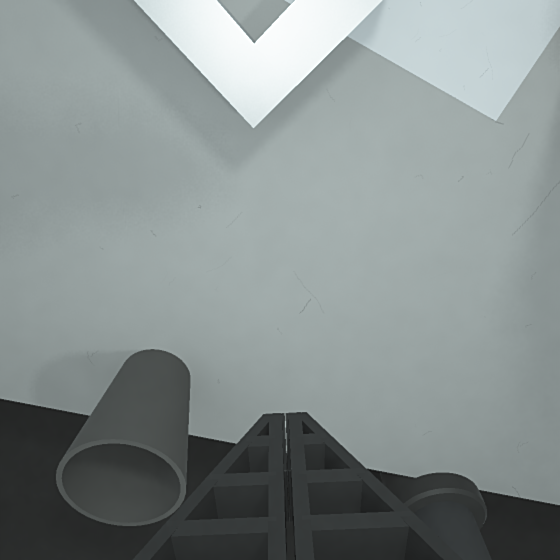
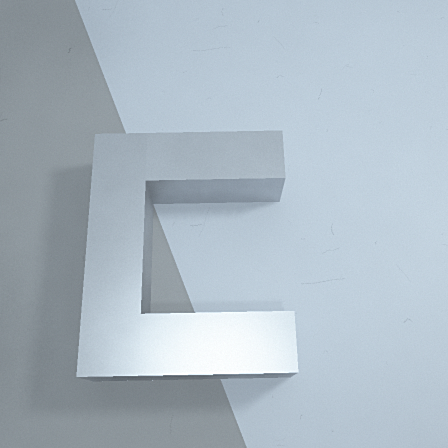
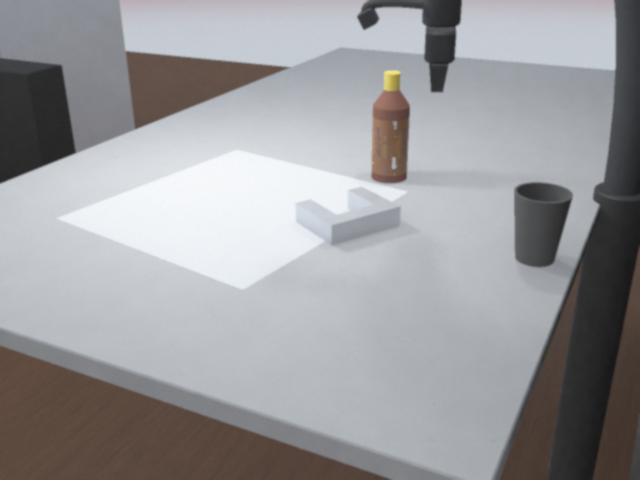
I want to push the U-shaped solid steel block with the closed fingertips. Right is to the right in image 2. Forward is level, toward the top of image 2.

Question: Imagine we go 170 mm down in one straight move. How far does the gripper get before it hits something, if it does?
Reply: All the way
